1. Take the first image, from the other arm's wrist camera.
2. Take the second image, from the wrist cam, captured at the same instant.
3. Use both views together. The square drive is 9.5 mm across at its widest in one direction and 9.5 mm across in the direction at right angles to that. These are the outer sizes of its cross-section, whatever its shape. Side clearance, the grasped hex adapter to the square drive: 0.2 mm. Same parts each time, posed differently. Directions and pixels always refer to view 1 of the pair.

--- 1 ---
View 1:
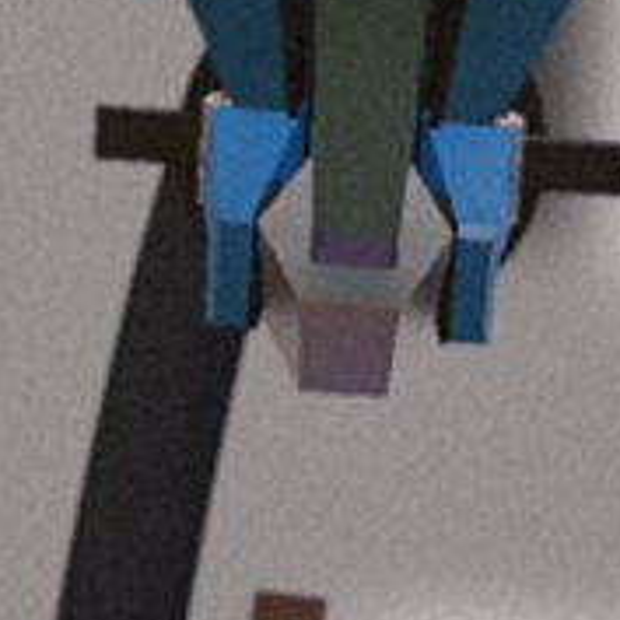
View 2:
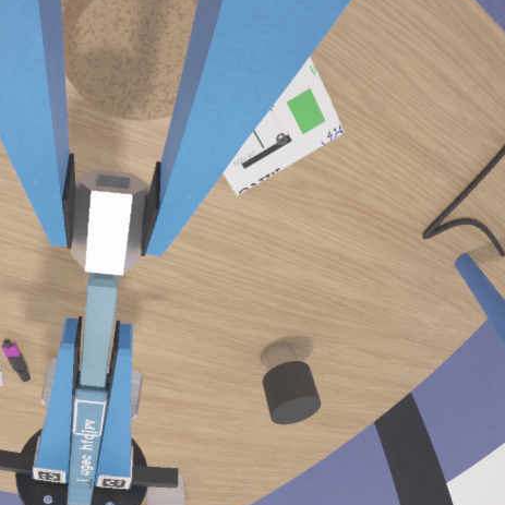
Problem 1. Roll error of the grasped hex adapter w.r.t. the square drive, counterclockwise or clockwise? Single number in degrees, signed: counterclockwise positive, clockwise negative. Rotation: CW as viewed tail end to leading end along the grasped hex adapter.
0
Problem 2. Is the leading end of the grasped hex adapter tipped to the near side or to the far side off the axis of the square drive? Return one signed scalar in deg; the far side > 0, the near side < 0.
0
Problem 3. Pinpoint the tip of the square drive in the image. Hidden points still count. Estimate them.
(357, 200)
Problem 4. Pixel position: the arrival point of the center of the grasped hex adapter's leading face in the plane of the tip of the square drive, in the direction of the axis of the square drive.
(357, 200)

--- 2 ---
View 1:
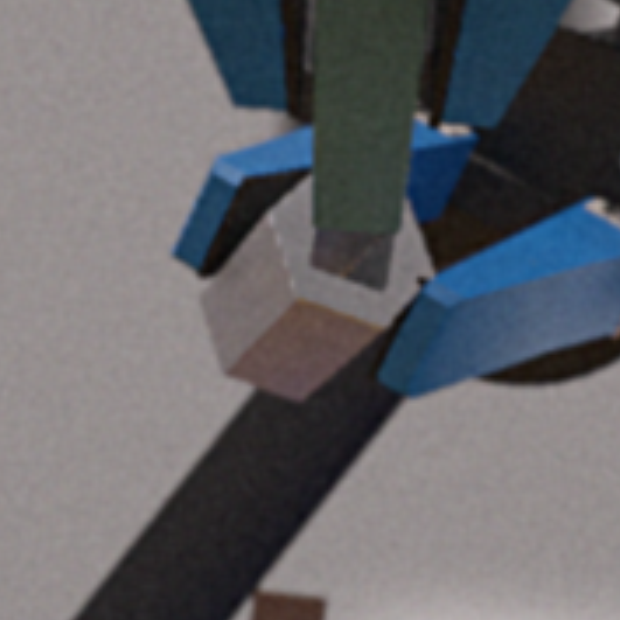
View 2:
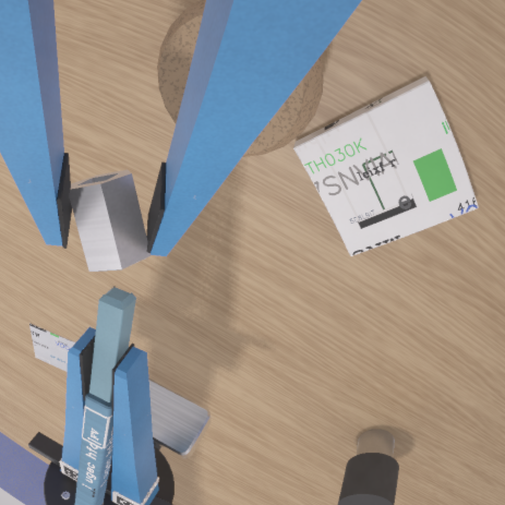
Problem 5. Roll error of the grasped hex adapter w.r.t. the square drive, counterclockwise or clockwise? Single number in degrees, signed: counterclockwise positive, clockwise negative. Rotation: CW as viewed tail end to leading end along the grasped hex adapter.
6
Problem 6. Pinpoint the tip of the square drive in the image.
(357, 200)
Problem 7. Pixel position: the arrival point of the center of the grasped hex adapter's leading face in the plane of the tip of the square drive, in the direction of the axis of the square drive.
(358, 179)

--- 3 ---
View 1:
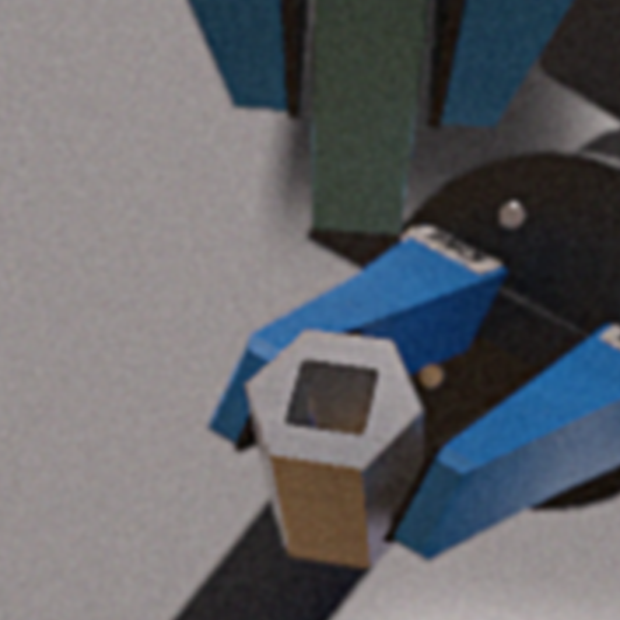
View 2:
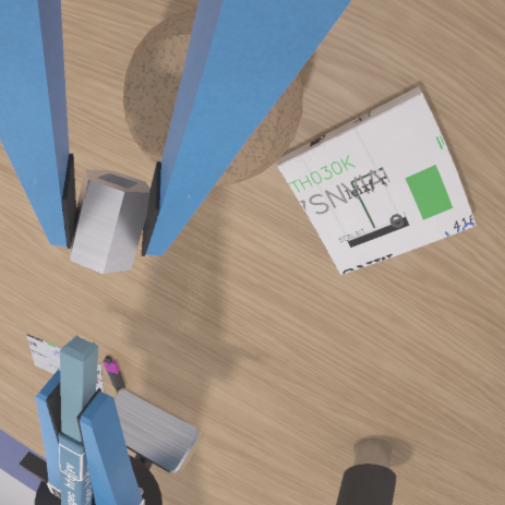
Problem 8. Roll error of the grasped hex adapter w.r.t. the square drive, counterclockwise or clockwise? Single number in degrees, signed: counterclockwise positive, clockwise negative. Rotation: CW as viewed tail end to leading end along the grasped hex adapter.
8
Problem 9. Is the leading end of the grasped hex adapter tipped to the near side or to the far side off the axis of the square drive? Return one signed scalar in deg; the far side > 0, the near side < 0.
11
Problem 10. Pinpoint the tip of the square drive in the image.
(357, 200)
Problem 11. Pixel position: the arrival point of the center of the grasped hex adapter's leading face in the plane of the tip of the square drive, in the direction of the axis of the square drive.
(338, 296)

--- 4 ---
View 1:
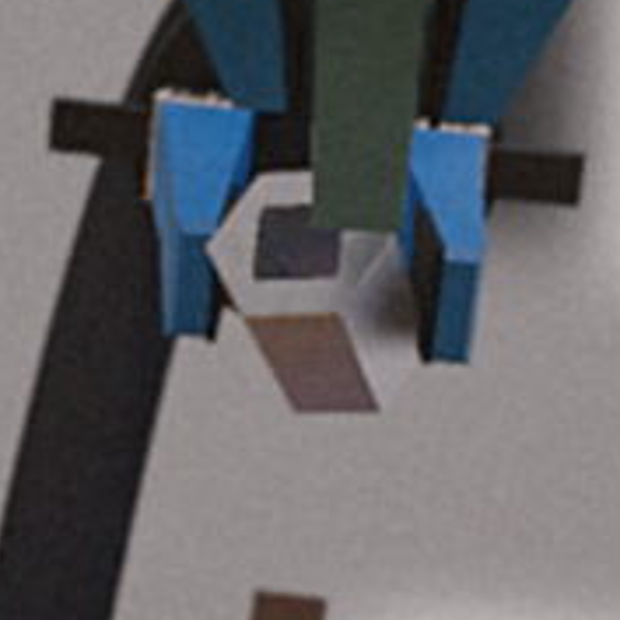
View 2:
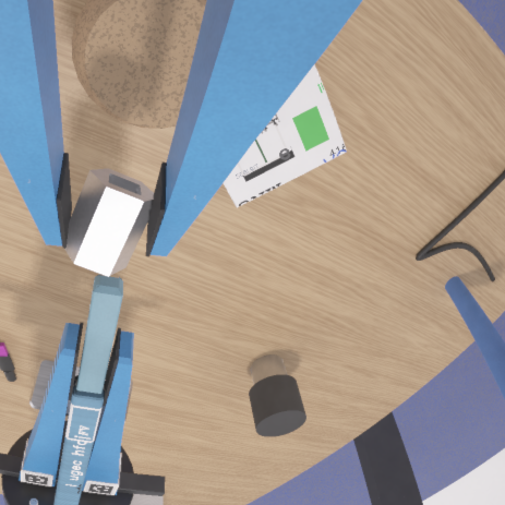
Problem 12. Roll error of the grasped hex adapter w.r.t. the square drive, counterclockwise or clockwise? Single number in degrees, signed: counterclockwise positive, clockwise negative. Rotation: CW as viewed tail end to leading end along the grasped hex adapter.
0
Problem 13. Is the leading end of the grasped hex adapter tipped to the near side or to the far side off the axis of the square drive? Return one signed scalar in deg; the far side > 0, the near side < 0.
3
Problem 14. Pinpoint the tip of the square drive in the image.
(357, 200)
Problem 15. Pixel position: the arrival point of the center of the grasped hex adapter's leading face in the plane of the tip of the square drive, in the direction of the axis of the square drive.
(298, 208)
